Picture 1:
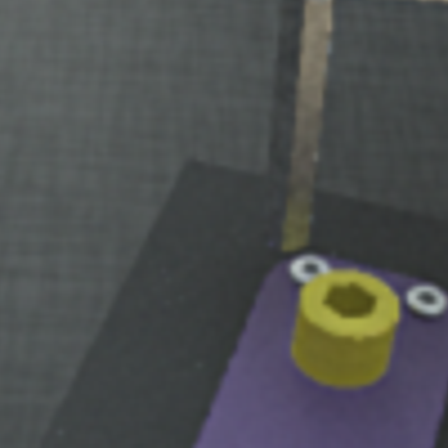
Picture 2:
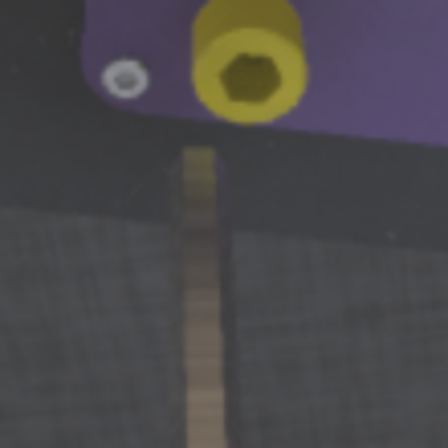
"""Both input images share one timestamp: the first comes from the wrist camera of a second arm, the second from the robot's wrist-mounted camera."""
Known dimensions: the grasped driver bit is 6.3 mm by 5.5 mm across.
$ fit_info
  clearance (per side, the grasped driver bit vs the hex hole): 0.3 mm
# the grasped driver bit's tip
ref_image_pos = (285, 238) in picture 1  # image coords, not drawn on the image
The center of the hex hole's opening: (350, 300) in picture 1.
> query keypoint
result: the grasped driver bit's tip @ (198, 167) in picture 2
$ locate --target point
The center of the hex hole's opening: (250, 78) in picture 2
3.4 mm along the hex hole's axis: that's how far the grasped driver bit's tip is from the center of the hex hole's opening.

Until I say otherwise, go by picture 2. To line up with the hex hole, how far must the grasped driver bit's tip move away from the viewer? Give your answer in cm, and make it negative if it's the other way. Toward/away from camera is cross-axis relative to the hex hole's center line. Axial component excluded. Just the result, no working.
-0.86
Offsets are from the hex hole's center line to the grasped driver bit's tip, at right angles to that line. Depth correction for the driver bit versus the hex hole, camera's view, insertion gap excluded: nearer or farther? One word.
nearer
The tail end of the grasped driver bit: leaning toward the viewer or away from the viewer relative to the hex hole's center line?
away
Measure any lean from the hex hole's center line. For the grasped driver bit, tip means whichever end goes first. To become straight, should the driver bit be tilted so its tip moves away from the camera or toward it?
It should be tilted so its tip moves away from the camera.
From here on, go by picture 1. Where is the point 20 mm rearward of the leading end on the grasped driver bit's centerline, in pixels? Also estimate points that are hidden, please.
(298, 100)
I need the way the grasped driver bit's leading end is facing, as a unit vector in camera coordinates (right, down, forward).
[0.01, 0.75, 0.66]
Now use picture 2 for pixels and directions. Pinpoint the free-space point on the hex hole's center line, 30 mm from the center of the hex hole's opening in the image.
(266, 278)
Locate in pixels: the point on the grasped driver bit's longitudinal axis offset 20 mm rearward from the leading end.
(201, 308)
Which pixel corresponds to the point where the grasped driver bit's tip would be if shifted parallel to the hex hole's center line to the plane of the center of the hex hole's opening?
(198, 147)
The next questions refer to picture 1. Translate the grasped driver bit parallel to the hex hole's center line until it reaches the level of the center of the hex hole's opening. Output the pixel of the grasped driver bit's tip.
(281, 259)
